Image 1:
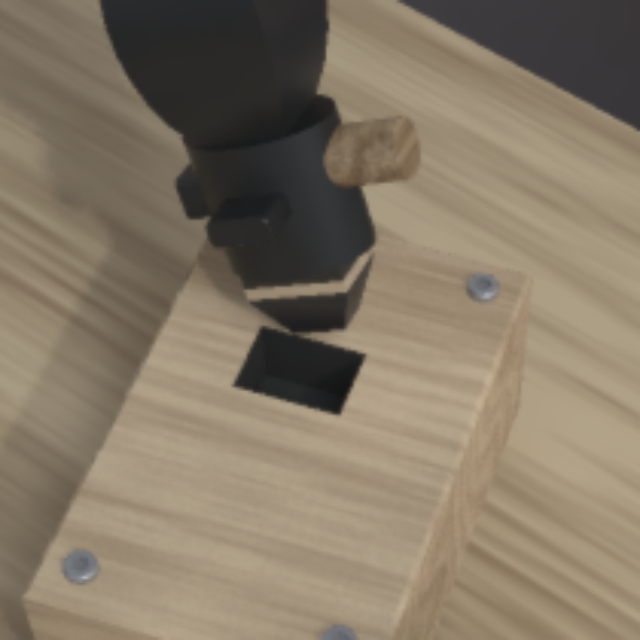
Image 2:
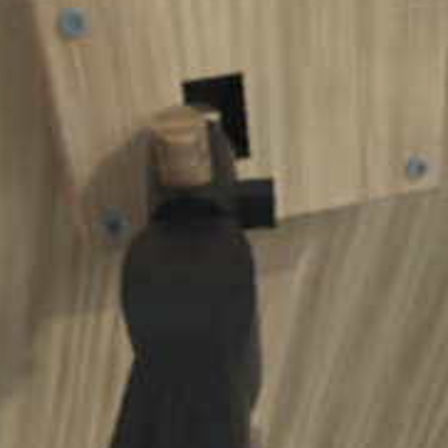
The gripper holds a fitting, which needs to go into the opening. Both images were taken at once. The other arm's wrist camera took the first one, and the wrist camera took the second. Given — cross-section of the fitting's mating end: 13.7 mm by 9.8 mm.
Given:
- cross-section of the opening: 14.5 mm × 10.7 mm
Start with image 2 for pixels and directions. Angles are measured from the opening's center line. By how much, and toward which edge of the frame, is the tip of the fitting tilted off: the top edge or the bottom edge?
23° toward the top edge

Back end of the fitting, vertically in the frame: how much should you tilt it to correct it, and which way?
23°, up

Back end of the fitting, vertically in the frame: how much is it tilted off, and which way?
23°, down

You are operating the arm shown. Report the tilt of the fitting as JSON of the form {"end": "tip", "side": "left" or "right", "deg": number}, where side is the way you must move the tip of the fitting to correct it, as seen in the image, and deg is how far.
{"end": "tip", "side": "left", "deg": 12}

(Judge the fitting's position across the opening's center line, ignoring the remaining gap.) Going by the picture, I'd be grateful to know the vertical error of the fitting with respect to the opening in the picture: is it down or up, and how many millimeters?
Up, 1 mm

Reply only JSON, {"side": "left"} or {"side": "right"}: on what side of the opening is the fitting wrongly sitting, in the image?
{"side": "left"}

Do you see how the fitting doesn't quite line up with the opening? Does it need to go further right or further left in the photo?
It needs to go further right.
